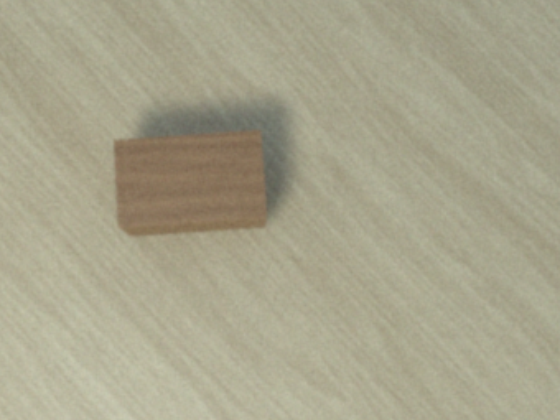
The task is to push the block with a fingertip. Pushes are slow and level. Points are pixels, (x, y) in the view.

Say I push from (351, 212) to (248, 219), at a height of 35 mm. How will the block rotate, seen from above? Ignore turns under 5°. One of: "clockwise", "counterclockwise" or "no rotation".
clockwise
